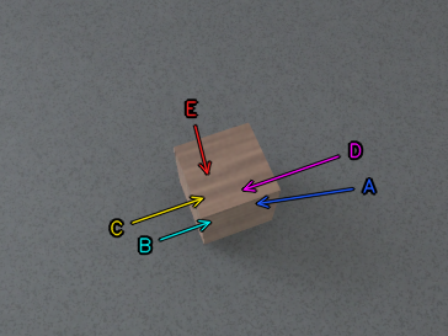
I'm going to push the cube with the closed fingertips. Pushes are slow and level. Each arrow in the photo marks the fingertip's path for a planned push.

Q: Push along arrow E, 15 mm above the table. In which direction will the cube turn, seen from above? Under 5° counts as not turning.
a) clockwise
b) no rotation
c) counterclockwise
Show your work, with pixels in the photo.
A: The push goes from (195, 125) to (207, 173).
In the photo, it goes mostly down.
The center of mass is at (225, 185).
The push's line passes left of the center of mass.
Pushing down, left of the center of mass, turns it counterclockwise.
Answer: c
